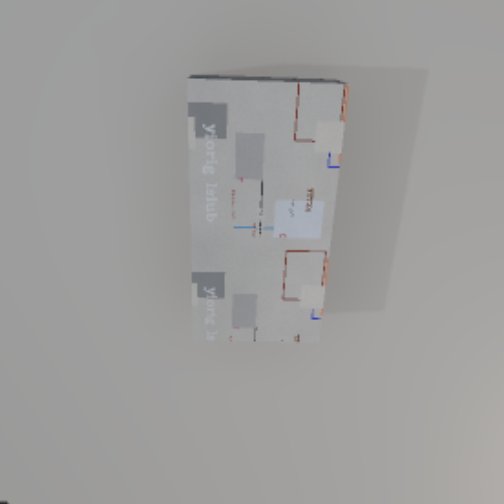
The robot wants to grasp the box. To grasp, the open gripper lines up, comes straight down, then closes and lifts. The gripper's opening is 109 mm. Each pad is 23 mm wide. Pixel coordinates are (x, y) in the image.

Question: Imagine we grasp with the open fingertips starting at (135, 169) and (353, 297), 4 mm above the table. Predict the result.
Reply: It's held firmly, and lifts cleanly.
